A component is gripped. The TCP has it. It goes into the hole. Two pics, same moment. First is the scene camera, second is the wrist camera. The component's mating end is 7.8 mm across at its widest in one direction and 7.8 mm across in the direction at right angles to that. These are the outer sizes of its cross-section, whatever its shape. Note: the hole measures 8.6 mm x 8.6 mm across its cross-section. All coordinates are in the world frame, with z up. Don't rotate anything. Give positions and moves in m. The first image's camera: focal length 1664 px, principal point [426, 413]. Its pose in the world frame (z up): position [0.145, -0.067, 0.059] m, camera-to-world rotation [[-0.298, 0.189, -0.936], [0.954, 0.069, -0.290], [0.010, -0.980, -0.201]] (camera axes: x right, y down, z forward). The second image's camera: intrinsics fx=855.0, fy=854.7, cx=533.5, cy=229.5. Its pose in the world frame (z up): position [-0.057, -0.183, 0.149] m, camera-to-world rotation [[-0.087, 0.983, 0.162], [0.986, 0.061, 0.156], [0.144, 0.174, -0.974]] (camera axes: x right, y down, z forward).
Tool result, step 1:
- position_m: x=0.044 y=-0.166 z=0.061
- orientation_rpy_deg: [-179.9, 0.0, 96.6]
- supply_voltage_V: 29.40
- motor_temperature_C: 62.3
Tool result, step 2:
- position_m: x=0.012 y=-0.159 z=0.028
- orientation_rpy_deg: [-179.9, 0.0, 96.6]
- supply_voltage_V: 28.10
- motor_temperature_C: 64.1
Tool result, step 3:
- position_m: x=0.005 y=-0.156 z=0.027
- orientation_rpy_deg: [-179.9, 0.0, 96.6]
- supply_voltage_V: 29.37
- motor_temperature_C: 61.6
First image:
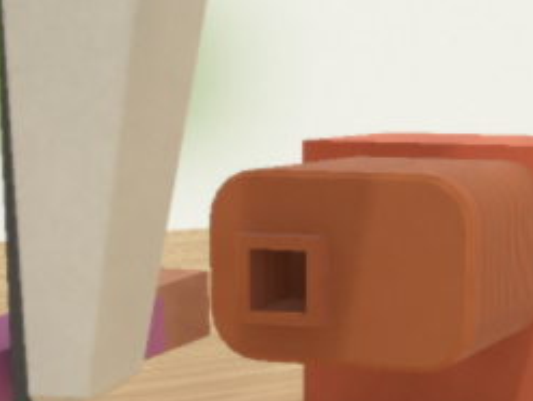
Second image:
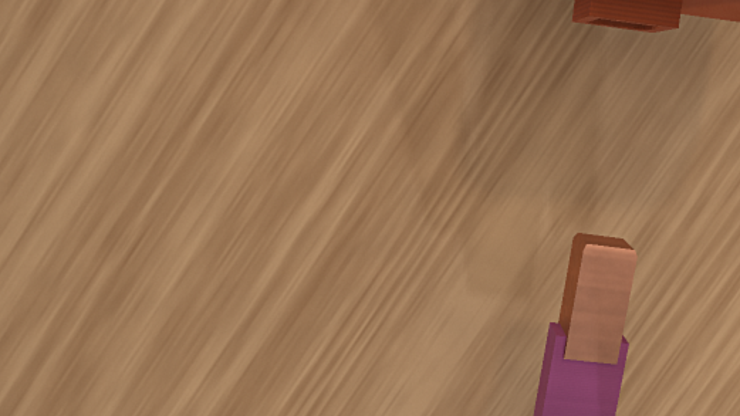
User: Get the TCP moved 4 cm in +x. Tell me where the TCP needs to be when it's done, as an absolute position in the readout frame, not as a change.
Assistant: x=0.045 y=-0.156 z=0.027
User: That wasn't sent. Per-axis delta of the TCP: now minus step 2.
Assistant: x=-0.007 y=0.003 z=-0.001
